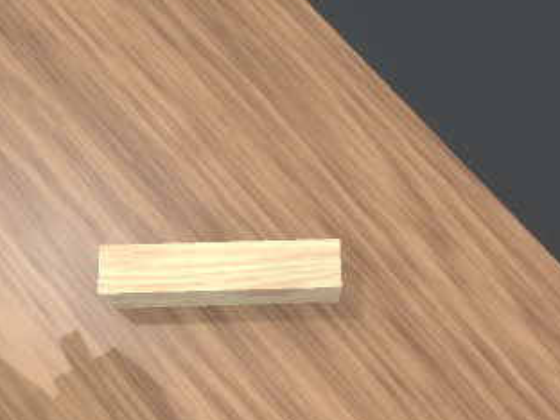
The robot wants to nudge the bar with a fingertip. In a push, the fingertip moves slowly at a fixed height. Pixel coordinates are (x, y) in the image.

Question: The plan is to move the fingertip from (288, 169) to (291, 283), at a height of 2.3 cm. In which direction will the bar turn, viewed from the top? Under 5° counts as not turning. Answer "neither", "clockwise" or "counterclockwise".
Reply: clockwise
